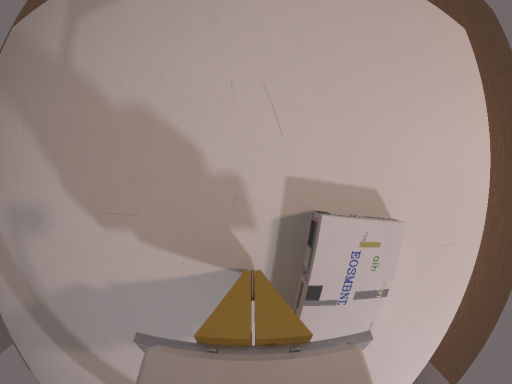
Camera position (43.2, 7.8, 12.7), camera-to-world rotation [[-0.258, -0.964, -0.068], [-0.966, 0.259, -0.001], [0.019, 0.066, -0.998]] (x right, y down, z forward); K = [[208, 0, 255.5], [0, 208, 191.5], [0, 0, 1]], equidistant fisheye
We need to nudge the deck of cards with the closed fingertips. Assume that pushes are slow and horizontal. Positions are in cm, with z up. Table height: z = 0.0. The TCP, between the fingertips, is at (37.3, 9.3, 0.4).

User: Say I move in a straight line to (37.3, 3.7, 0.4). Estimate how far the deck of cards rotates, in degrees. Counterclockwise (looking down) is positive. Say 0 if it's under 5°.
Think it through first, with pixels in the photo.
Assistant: The push goes from (252, 273) to (335, 249).
In the photo, it goes mostly right.
The center of mass is at (348, 281). Projected to the push's height, it's at (345, 278).
The push's line passes above the center of mass.
Pushing right, above the center of mass, turns it clockwise.
Answer: -16
